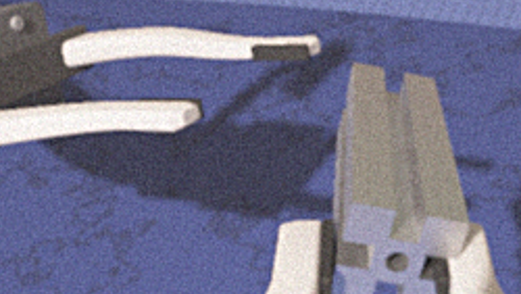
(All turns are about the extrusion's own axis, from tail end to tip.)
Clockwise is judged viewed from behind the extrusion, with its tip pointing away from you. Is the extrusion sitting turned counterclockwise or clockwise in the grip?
clockwise
